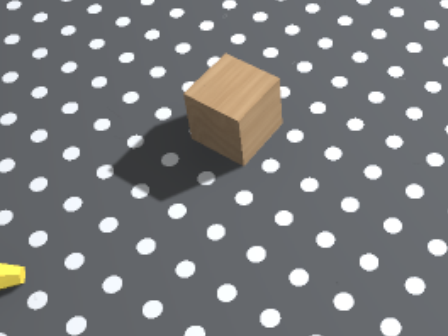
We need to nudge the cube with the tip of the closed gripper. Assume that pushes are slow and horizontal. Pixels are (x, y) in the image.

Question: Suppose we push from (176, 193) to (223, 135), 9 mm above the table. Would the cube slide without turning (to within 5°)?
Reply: Yes
